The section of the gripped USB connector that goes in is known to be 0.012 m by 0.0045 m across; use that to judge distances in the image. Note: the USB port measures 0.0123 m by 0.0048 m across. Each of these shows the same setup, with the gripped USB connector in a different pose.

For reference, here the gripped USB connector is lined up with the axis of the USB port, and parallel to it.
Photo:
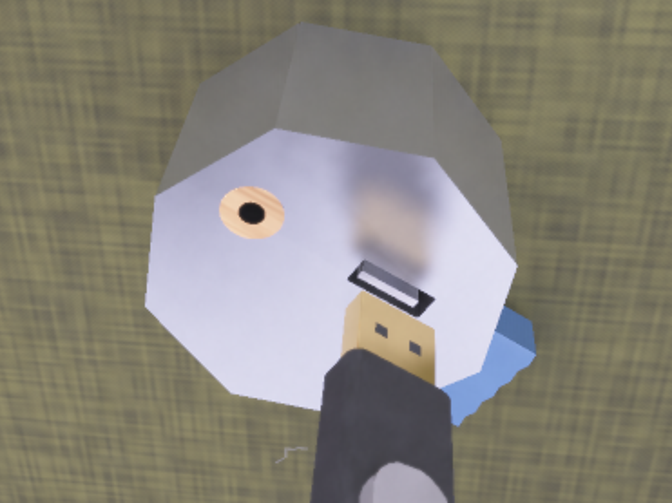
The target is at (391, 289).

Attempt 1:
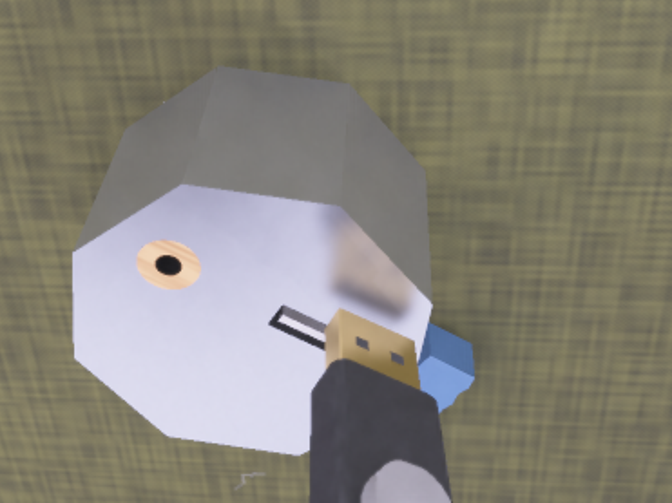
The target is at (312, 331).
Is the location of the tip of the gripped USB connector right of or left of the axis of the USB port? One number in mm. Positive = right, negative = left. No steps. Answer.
+8.1

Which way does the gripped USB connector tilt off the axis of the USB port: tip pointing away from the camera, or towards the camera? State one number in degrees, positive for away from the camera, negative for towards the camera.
+7

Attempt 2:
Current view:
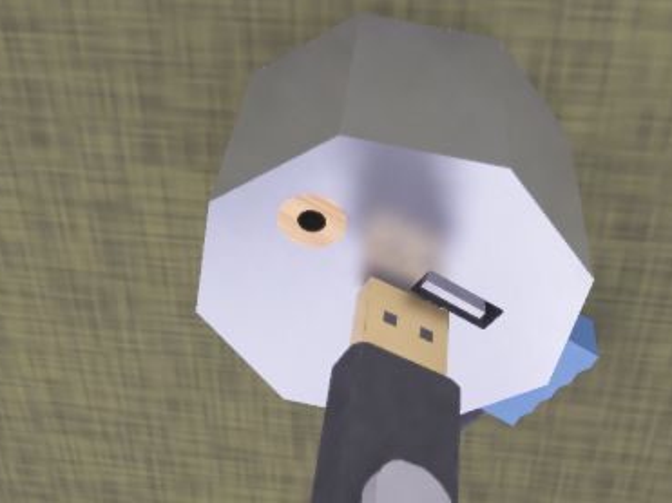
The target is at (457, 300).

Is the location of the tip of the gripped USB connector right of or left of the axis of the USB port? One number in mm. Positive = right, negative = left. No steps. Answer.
-7.2

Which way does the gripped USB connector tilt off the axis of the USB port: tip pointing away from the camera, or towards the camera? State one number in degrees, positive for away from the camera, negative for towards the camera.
-3

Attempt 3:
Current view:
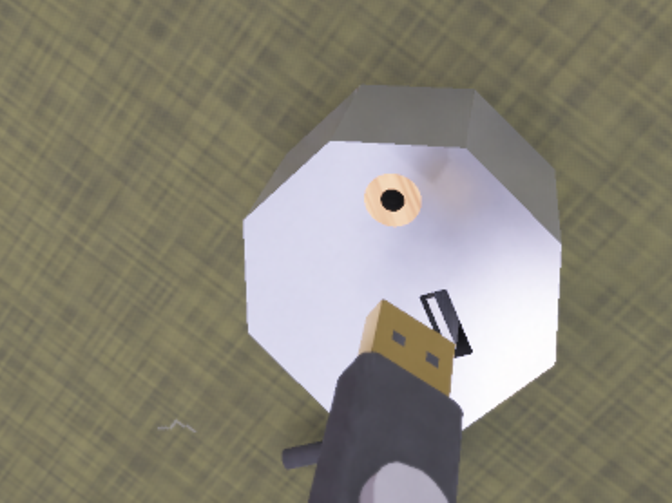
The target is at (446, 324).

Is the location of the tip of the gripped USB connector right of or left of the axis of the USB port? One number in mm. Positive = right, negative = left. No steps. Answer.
-5.0

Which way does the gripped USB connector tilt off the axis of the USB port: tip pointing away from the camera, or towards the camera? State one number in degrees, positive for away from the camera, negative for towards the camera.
-10

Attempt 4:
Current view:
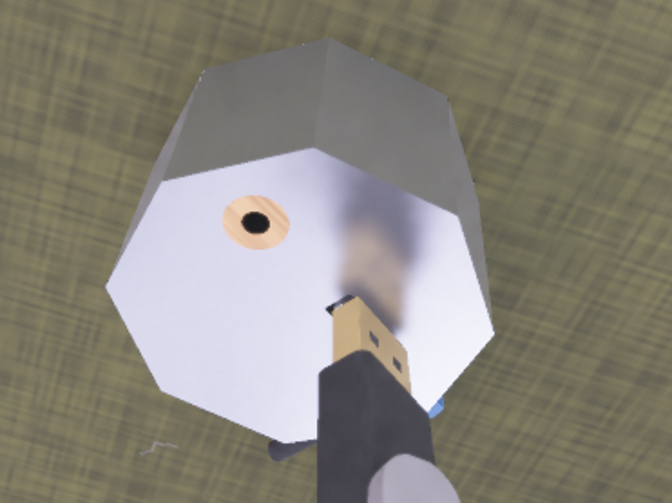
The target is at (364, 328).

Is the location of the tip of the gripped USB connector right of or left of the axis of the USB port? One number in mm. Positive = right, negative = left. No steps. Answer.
+0.8

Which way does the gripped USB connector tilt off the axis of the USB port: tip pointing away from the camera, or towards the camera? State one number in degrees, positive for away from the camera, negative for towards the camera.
+3

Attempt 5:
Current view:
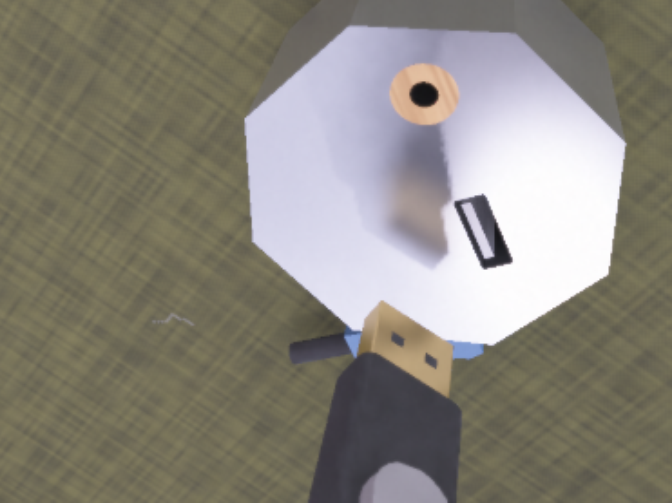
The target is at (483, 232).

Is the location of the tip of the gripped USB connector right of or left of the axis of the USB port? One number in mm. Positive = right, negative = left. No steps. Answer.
-9.0

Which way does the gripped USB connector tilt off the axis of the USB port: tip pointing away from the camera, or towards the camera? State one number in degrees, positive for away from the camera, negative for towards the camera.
+1

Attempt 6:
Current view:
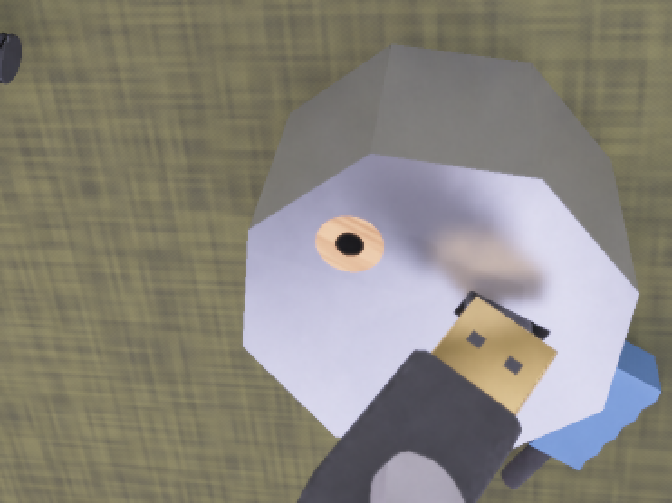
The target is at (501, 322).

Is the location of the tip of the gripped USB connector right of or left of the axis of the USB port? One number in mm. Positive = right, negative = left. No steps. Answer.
+1.4

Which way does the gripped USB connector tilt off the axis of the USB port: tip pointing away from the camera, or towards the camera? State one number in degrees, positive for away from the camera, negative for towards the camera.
-7

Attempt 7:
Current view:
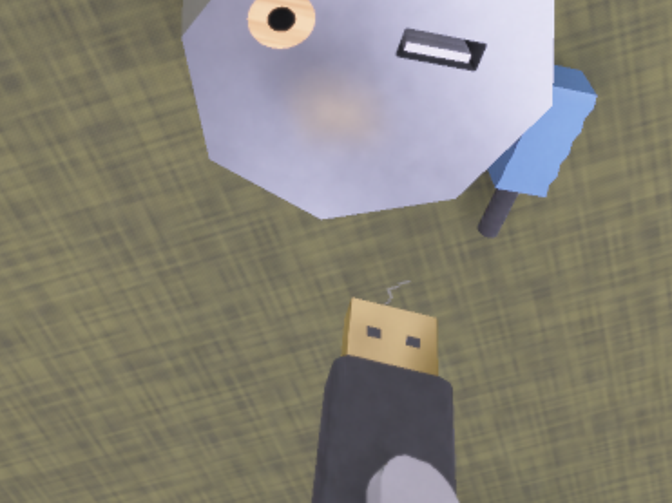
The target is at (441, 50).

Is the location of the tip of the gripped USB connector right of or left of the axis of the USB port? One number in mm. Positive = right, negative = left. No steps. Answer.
-17.3

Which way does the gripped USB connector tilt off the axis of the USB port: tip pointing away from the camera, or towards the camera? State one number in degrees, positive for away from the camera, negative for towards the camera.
+6
